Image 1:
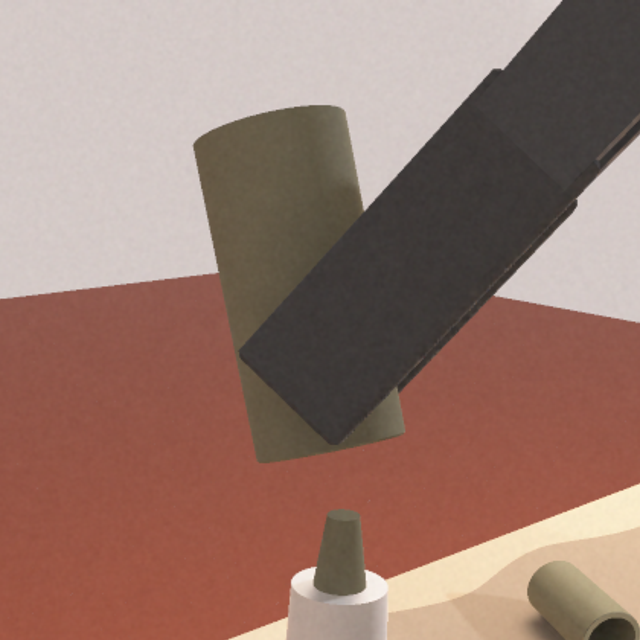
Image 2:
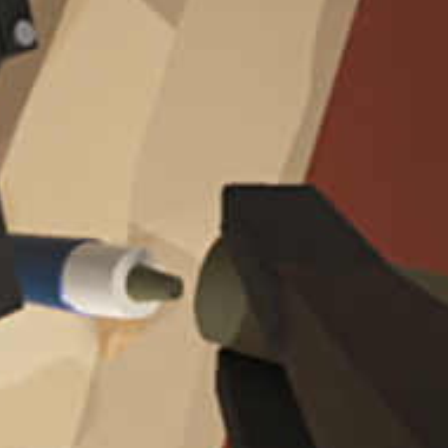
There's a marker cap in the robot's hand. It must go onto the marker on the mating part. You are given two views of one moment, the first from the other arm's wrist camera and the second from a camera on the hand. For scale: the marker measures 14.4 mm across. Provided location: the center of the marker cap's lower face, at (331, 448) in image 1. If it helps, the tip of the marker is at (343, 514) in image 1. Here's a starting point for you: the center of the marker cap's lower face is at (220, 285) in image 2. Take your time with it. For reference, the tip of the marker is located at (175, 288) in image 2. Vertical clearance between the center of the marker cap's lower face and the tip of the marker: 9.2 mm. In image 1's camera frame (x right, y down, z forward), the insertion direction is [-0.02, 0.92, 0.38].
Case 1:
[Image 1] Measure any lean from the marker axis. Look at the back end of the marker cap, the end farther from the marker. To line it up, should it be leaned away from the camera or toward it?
Toward it

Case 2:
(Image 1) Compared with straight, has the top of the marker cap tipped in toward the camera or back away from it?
It has tipped 14 degrees back away from the camera.

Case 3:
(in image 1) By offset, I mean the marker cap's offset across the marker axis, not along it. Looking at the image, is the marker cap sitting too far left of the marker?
Yes

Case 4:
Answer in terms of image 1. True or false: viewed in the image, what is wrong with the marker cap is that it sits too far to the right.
False

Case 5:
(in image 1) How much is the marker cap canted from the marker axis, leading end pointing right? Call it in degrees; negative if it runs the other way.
14

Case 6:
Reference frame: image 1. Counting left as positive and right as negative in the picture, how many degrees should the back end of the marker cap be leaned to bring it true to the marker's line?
-14°

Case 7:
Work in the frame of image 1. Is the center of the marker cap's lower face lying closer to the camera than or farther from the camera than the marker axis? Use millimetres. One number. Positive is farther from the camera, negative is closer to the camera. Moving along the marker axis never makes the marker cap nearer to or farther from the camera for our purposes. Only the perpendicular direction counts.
-0.6
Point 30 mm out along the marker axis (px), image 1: (357, 283)
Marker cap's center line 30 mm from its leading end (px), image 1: (284, 211)
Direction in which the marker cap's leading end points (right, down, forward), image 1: [0.20, 0.97, 0.12]
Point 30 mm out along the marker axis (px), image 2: (315, 307)
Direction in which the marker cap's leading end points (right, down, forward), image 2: [-0.80, -0.12, 0.58]
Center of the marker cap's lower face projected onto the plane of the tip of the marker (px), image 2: (183, 281)
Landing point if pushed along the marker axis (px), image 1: (327, 515)
